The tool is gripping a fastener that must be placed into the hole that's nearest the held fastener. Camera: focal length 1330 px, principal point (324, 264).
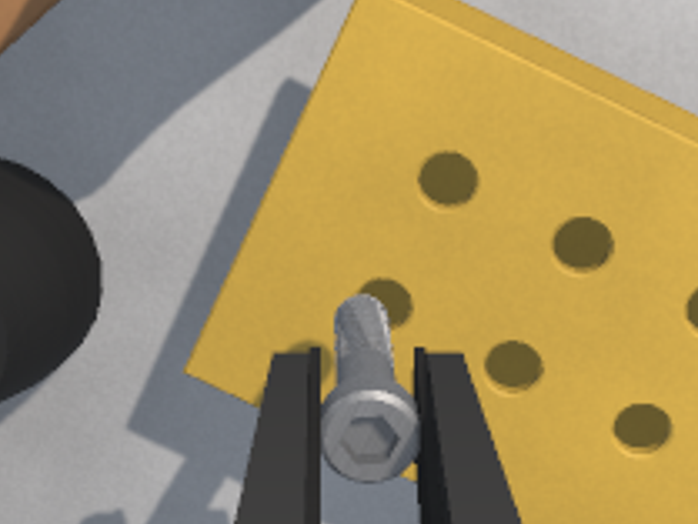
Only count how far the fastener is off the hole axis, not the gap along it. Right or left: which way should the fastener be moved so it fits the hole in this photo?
right
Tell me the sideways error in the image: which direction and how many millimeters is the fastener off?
Left, 2.0 mm
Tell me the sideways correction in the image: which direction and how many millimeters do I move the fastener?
Right, 2.0 mm
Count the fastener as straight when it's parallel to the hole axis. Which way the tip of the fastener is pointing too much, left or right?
It points too much to the left.
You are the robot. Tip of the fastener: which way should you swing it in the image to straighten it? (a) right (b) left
a
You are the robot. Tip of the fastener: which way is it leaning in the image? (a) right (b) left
b
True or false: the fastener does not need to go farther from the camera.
False
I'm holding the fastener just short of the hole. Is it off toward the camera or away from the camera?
It's off toward the camera.
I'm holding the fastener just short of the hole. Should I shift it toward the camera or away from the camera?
I should shift it away from the camera.
